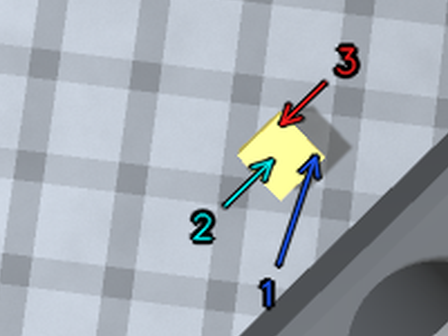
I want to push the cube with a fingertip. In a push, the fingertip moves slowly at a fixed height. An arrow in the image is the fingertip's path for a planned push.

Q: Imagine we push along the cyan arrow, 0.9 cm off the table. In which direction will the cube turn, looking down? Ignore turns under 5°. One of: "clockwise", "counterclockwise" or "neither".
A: neither
